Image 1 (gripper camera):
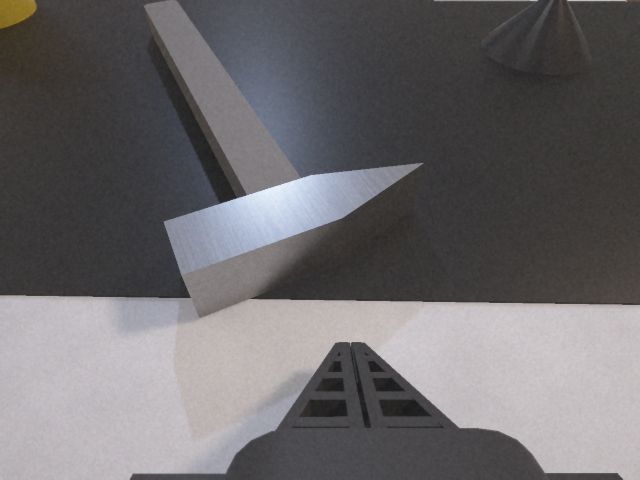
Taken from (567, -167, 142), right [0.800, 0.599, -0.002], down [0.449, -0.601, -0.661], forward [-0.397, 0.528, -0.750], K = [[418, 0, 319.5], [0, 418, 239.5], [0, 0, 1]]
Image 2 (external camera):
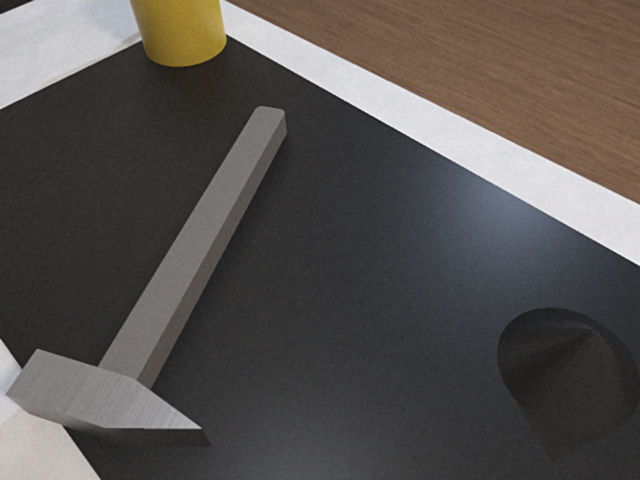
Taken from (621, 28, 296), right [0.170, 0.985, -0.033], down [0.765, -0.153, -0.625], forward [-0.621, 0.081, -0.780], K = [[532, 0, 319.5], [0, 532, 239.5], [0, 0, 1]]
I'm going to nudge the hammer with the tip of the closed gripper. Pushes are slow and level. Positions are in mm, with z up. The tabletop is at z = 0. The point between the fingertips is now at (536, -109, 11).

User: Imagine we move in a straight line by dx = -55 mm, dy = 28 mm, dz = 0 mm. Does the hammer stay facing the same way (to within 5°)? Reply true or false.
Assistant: true

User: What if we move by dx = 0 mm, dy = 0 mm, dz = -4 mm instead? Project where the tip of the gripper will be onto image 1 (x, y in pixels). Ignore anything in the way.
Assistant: (349, 356)
